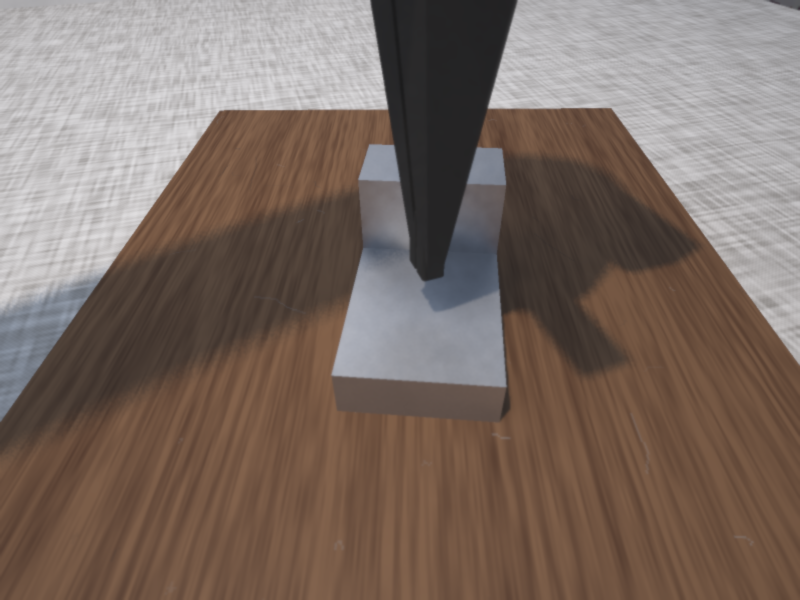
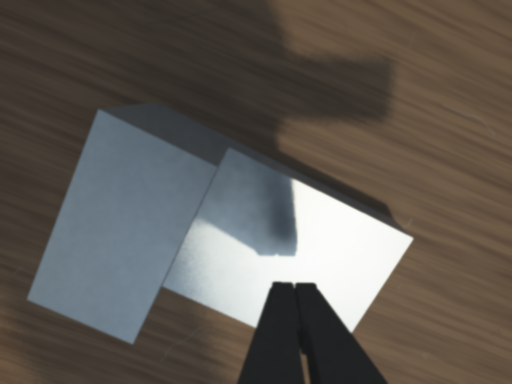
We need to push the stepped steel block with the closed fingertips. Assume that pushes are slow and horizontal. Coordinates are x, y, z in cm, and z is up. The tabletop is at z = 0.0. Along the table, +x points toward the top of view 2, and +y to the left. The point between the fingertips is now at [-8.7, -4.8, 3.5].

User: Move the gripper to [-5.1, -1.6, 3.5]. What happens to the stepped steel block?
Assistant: It slides, and turns counterclockwise by about 15° (seen from above).

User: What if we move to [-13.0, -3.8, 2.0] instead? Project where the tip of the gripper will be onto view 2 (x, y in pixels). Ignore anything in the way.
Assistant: [258, 379]

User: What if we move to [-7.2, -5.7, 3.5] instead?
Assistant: [330, 240]

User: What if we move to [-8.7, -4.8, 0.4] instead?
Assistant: [286, 246]

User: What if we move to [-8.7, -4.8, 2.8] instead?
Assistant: [291, 279]
